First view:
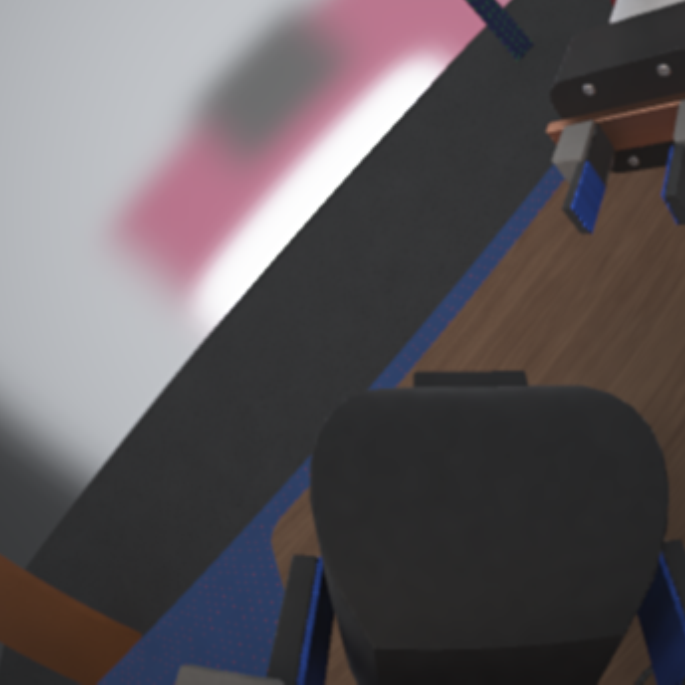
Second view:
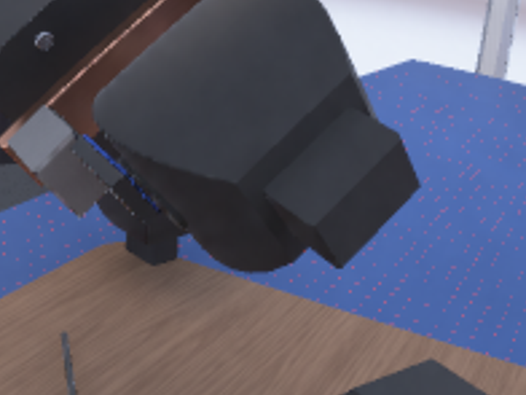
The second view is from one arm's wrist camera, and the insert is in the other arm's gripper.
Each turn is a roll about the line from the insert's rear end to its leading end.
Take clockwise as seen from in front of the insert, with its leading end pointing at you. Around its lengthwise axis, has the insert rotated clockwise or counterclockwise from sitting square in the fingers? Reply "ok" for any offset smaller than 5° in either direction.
ok
